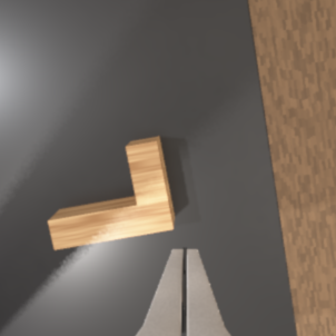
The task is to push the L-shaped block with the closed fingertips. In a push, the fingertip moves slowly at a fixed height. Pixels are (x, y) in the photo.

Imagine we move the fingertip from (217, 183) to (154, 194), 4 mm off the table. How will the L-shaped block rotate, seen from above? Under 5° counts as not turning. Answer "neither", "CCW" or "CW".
neither
